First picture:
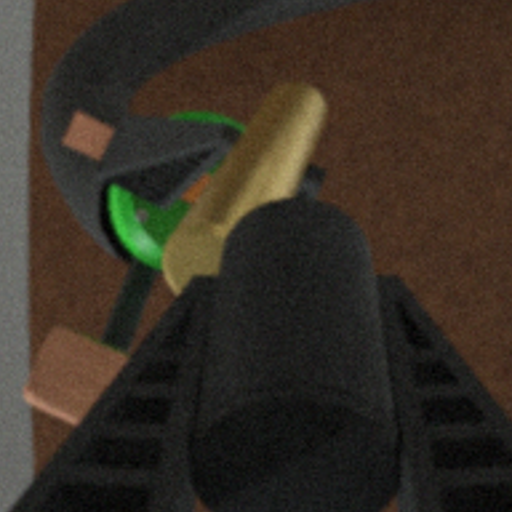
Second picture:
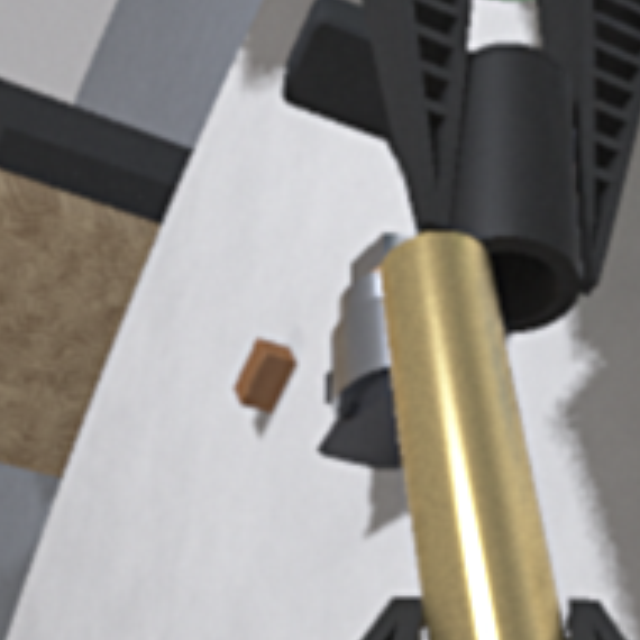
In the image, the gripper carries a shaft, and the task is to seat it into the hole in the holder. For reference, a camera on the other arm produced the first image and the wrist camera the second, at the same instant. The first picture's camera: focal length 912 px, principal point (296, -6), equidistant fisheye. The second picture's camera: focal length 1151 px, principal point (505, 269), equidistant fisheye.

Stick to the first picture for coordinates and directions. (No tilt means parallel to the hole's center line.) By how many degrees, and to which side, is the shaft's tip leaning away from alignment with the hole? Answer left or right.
9.2 degrees, left
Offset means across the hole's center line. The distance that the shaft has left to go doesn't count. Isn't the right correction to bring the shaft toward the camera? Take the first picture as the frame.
Yes
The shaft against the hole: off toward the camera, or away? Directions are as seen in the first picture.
away
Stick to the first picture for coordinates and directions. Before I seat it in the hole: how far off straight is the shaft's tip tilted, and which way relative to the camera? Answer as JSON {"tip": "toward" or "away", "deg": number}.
{"tip": "toward", "deg": 3.0}
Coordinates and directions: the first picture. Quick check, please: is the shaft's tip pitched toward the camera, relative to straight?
Yes
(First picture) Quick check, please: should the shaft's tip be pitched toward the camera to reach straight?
No
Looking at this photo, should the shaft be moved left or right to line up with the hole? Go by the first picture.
It should be moved right.
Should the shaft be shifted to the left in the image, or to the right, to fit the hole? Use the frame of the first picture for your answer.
It should be shifted to the right.
